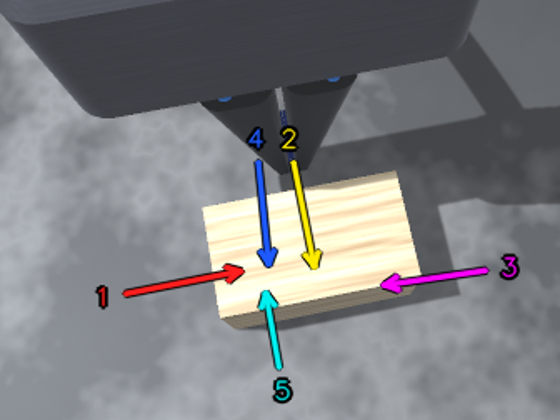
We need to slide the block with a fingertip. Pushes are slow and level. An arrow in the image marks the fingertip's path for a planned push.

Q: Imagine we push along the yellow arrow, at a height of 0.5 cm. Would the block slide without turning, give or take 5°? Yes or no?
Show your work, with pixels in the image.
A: The push goes from (293, 162) to (314, 266).
In the image, it goes mostly down.
The center of mass is at (312, 253). Projected to the push's height, it's at (313, 260).
The push's line passes through the center of mass.
Pushing down, through the center of mass, slides it with almost no turn.
Answer: Yes
